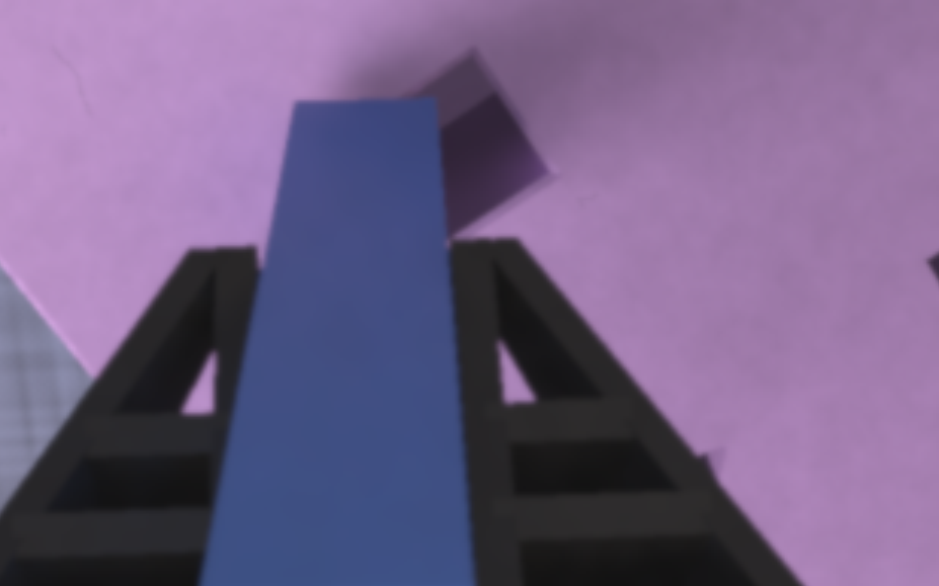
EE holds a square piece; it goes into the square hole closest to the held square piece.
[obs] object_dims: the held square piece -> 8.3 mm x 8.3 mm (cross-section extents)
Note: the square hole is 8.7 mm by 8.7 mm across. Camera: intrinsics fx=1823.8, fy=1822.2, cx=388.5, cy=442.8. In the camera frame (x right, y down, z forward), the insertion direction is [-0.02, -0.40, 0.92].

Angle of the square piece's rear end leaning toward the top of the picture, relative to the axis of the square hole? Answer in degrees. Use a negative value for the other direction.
-2
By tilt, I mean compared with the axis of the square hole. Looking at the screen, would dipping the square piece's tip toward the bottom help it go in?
Yes
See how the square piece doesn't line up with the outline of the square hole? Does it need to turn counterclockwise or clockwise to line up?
counterclockwise
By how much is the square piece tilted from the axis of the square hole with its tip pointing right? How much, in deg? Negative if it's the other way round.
1
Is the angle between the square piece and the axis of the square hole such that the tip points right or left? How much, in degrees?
Right, 1 deg
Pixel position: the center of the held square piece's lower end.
(367, 167)
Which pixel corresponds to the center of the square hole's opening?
(451, 156)
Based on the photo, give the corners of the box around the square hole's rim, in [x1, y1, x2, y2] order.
[351, 56, 551, 253]
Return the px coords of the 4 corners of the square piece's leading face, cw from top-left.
(293, 101), (435, 97), (437, 232), (300, 235)
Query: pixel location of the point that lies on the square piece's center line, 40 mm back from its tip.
(352, 466)
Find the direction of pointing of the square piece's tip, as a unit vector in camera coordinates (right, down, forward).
[0.00, -0.43, 0.90]
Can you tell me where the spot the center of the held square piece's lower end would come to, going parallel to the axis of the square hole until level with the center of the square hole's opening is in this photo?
(366, 159)
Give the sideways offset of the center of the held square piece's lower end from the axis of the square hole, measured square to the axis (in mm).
5.1 mm
